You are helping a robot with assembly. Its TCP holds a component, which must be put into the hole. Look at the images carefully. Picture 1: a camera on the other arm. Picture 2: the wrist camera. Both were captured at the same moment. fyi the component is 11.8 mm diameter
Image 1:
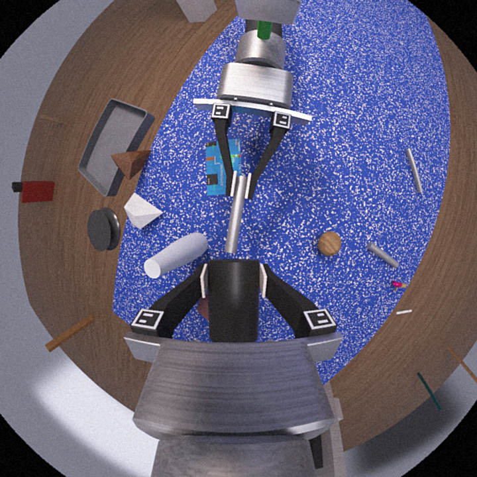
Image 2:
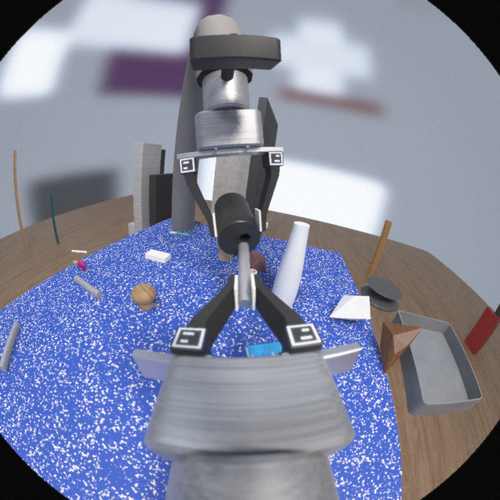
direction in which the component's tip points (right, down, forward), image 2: [-0.02, -0.62, 0.78]
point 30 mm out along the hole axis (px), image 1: (227, 228)
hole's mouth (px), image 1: (227, 259)
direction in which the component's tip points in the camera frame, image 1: [-0.16, 0.99, -0.06]
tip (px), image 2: (243, 246)
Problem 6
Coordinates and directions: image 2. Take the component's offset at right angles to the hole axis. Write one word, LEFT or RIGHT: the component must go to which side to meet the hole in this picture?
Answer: RIGHT
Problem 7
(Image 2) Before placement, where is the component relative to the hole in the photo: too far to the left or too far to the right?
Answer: It's too far to the left.
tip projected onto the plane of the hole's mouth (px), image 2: (242, 242)
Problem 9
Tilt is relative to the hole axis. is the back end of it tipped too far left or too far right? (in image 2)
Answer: left
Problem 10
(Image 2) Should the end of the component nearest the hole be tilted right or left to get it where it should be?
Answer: left
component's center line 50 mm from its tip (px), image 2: (244, 279)
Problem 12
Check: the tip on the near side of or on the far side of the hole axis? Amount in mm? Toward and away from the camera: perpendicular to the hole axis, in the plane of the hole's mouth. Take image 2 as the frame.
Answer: far side, 5 mm
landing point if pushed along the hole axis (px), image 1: (230, 259)
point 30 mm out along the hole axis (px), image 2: (250, 256)
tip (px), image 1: (230, 252)
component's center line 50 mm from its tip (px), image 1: (238, 203)
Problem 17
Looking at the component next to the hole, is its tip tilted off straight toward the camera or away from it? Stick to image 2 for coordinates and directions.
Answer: Its tip is tilted off away from the camera.
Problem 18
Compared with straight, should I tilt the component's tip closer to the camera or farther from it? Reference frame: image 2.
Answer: Closer to the camera.
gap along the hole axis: 7 mm
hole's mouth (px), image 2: (244, 238)
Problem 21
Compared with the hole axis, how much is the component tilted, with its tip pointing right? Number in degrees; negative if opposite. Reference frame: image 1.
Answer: -9
